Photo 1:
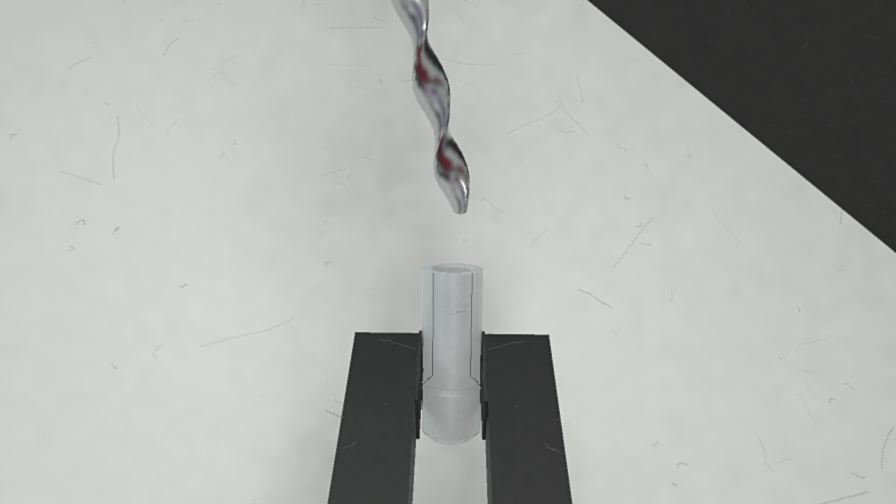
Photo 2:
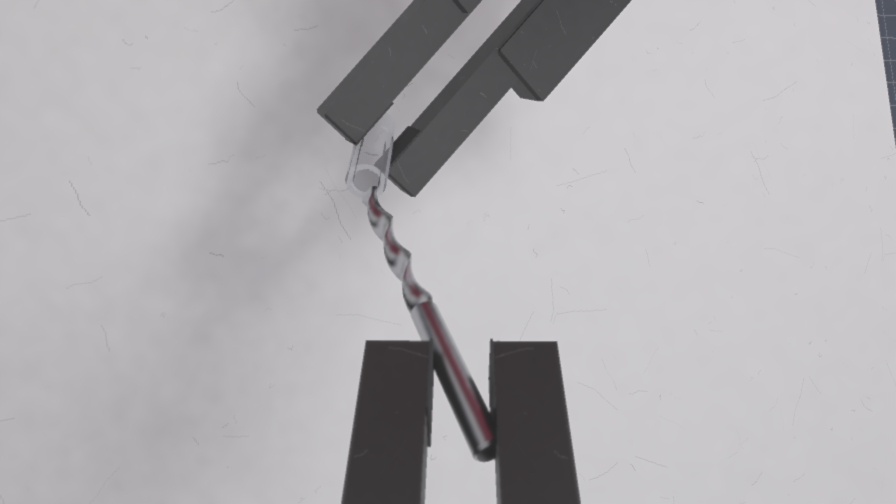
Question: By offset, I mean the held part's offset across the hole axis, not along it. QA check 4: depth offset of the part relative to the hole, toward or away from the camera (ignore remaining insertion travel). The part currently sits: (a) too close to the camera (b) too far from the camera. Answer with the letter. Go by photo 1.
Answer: a

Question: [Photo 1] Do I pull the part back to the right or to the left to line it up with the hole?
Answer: left

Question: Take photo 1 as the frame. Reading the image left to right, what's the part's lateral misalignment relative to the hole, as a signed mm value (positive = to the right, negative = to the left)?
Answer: +1 mm

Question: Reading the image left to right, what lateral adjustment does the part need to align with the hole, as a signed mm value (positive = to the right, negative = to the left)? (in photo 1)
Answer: -1 mm

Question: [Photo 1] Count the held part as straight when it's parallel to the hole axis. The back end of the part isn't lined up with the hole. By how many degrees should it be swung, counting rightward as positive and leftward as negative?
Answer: +13°

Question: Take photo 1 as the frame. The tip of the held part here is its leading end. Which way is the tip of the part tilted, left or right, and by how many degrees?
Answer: Right, 13 degrees

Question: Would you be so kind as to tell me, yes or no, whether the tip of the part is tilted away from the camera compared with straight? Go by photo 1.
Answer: Yes
